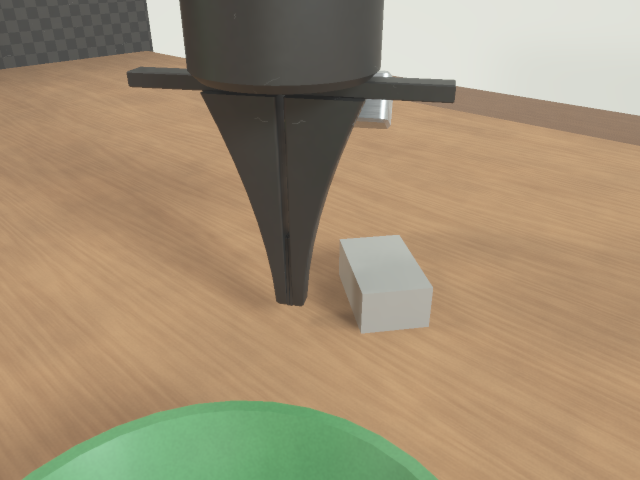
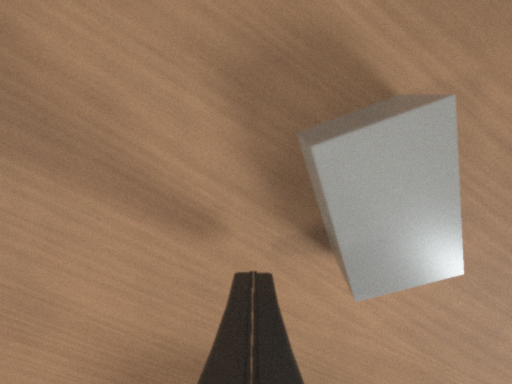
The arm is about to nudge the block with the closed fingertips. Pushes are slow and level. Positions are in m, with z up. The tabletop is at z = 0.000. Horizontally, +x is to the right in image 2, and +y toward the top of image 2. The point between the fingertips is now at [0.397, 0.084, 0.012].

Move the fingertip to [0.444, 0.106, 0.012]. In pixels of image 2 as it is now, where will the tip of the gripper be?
[408, 220]

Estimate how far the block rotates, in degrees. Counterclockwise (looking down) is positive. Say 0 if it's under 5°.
45

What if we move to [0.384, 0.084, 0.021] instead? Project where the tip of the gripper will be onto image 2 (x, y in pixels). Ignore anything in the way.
[209, 299]

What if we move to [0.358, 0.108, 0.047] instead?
[13, 318]

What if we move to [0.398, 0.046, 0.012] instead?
[254, 352]

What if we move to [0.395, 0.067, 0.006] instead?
[247, 299]
